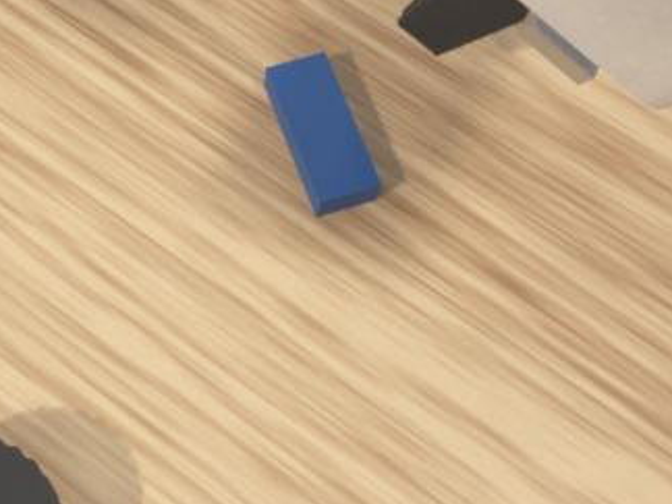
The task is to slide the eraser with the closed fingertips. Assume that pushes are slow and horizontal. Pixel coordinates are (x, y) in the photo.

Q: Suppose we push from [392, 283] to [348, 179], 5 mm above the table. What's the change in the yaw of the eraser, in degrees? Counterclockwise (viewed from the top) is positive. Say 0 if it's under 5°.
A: 0
